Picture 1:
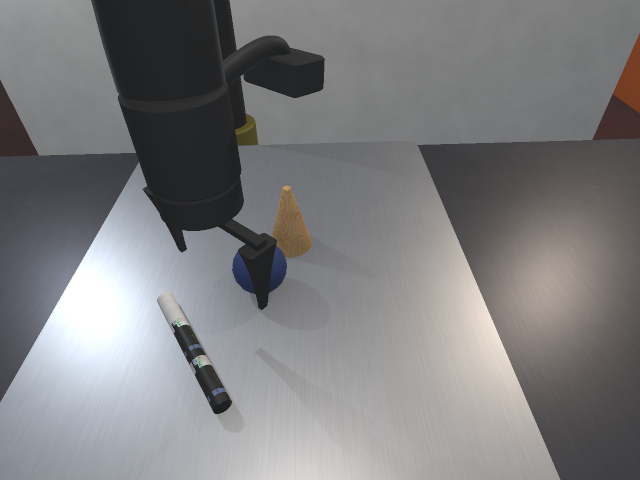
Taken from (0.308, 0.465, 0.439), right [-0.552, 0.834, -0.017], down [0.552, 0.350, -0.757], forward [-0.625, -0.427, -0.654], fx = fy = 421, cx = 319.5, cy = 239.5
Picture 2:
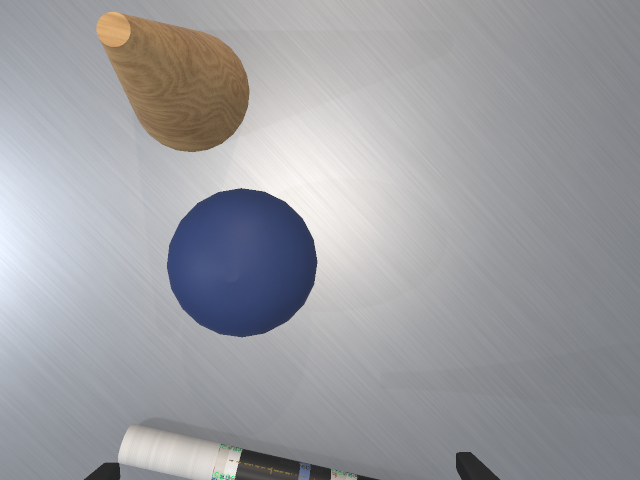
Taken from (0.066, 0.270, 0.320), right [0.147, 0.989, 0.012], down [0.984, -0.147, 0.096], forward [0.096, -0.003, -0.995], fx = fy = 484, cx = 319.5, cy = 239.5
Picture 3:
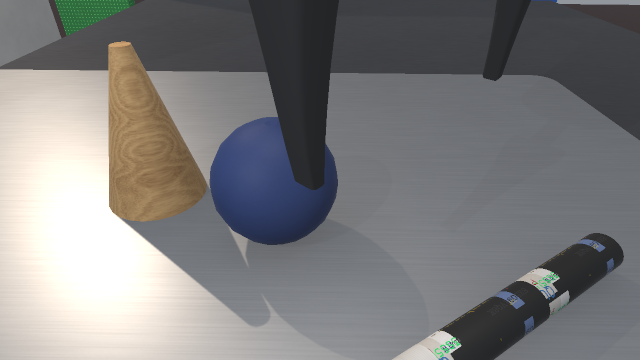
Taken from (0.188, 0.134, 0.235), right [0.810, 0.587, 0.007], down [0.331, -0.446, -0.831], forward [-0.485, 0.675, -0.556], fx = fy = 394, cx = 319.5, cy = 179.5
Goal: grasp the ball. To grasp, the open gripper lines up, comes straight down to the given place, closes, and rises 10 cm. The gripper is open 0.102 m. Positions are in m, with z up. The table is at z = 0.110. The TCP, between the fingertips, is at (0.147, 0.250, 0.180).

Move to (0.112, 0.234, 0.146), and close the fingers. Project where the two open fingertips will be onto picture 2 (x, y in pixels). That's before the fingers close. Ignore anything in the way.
(96, 336) and (375, 328)

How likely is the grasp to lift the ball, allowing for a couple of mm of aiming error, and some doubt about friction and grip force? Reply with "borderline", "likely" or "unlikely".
unlikely

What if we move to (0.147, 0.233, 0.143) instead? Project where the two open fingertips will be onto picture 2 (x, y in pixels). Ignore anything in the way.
(114, 421) and (383, 413)

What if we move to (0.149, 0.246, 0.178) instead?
(111, 475) and (441, 465)
